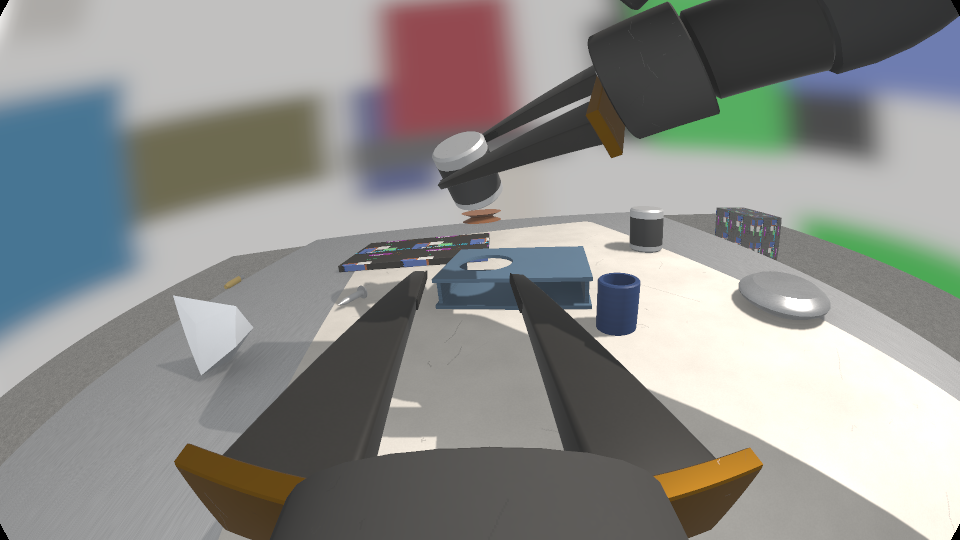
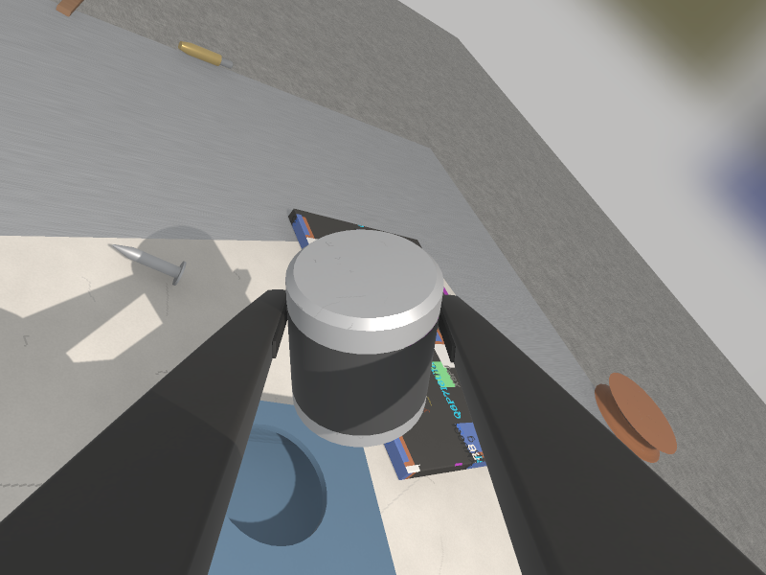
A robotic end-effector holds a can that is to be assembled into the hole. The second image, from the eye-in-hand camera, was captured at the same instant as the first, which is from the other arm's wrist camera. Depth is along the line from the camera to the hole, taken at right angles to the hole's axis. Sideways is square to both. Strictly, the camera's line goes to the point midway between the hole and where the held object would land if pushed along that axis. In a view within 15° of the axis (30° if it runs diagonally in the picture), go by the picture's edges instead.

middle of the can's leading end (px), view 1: [479, 195]
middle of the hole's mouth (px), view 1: [485, 262]
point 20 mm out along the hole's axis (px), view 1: [483, 238]
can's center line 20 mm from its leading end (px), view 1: [470, 174]
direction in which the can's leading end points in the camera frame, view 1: [0.33, 0.63, 0.70]
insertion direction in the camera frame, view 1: [0.09, 0.95, 0.30]
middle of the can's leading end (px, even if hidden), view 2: [359, 395]
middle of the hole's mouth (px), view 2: [272, 481]
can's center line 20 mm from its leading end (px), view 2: [361, 347]
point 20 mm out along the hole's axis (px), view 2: [303, 452]
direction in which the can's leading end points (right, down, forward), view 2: [-0.06, 0.77, 0.63]
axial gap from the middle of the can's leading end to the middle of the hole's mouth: 54.2 mm
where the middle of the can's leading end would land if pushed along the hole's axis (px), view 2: [268, 481]
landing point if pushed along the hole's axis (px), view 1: [485, 262]

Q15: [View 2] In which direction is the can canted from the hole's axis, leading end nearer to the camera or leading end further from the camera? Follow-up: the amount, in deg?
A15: 20° further

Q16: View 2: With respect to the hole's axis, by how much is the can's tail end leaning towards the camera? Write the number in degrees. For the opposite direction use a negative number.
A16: 20

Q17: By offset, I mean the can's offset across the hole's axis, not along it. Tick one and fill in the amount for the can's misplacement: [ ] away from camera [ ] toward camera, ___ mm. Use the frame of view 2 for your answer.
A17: Toward camera, 1.3 mm

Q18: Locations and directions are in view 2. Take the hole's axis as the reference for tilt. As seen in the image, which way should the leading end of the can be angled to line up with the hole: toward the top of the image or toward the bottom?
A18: top

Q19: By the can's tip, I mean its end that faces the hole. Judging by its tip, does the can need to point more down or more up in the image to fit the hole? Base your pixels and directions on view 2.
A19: up
